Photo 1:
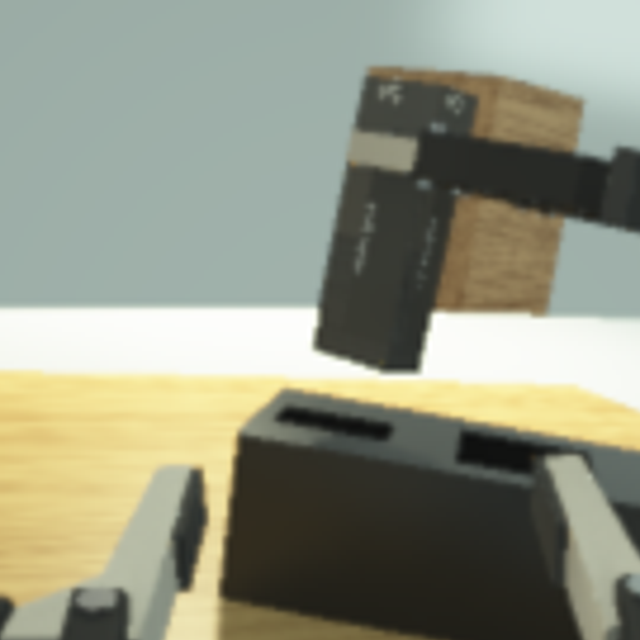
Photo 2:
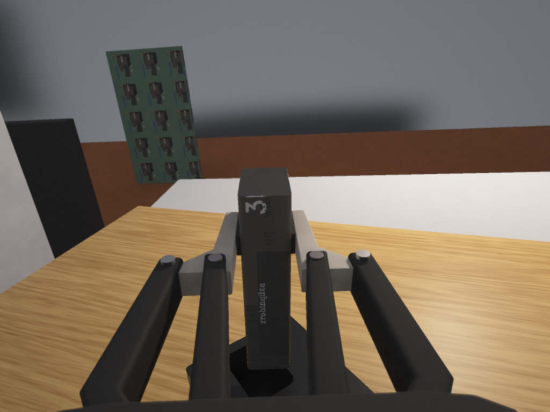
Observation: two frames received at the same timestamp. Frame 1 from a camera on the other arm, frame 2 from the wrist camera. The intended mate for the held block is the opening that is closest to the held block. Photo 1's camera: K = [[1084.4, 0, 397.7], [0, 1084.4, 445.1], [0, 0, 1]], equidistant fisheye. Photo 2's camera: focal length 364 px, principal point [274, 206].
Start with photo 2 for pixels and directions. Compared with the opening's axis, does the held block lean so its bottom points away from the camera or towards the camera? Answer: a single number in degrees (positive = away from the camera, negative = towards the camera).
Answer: 1

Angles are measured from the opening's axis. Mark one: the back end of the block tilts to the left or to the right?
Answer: right

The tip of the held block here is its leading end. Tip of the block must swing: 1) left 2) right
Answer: 2

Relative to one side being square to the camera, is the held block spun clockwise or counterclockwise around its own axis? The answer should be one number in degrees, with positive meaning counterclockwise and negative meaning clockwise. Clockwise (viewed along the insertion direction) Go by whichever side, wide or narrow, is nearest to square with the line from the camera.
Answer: 0

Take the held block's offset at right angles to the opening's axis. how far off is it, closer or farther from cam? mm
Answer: closer, 3 mm

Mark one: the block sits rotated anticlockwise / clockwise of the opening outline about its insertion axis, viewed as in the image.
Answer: clockwise
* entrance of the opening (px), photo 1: [335, 422]
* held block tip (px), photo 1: [364, 362]
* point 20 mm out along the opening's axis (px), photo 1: [344, 357]
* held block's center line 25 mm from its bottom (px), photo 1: [381, 280]
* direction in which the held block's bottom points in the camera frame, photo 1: [-0.20, 0.95, 0.22]
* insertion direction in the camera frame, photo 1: [-0.16, 0.95, 0.26]
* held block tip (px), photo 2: [268, 343]
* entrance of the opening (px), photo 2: [257, 368]
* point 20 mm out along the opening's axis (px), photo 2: [254, 338]
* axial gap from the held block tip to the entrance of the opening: 19 mm
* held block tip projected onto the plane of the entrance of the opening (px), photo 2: [270, 371]
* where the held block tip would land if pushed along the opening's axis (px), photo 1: [355, 422]
